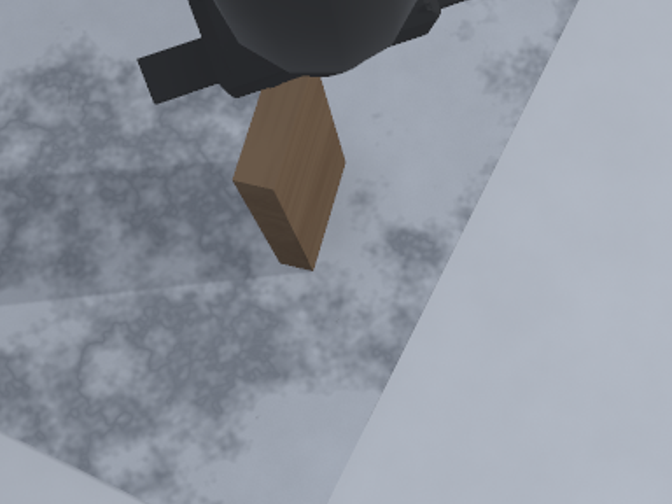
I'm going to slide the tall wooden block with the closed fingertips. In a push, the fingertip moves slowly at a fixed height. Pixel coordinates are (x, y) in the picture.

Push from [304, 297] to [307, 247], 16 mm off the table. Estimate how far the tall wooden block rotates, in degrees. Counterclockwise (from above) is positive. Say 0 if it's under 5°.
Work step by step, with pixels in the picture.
In the picture, it goes mostly up.
The center of mass is at [295, 170]. Projected to the push's height, it's at [308, 201].
The push's line passes through the center of mass.
Pushing up, through the center of mass, slides it with almost no turn.
Answer: 0
